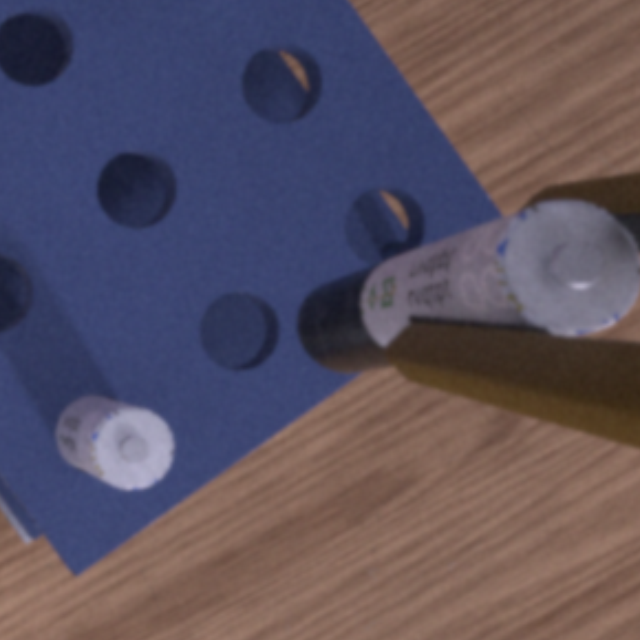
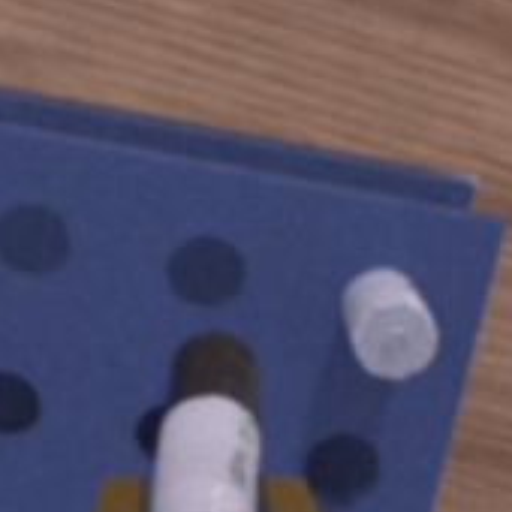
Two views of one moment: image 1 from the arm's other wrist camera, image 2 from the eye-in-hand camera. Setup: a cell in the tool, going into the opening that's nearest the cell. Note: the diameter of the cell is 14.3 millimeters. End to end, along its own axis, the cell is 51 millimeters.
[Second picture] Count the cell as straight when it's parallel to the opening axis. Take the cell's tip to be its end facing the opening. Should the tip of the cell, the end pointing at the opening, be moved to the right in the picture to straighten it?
No
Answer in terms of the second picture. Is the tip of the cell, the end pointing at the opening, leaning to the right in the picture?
Yes
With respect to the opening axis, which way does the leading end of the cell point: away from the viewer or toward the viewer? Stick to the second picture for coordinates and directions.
Toward
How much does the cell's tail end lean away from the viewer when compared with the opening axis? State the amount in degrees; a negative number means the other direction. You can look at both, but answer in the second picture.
9
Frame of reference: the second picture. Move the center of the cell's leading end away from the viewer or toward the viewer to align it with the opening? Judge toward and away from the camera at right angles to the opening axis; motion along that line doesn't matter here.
Toward
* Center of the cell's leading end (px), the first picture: [345, 326]
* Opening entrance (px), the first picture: [239, 331]
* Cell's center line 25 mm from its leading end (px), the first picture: [437, 301]
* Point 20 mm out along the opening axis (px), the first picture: [293, 334]
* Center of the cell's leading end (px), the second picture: [215, 370]
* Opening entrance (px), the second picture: [206, 275]
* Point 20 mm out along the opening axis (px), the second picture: [207, 306]
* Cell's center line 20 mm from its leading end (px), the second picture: [209, 436]
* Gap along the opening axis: 41.8 mm
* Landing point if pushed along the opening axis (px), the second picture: [210, 295]
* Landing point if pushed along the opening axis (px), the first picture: [221, 320]
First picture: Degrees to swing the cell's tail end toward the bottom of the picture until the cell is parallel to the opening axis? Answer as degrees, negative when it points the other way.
9
